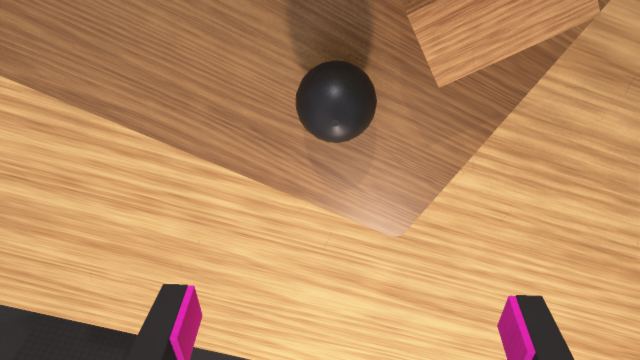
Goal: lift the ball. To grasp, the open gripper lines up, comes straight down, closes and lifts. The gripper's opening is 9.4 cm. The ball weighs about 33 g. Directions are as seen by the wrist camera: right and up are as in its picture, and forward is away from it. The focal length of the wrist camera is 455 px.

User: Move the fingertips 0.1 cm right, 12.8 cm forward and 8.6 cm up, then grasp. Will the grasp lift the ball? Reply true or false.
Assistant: true

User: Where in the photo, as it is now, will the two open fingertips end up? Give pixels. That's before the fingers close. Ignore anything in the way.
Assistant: (257, 100) and (415, 102)

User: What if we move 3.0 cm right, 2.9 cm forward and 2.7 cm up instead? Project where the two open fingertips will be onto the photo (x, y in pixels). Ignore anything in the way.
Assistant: (298, 208) and (552, 214)

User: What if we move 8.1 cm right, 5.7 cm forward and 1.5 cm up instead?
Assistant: (417, 230) and (636, 236)

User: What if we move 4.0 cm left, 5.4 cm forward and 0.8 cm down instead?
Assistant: (139, 286) and (356, 293)

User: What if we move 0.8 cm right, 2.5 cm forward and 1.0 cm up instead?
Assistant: (239, 255) and (497, 263)
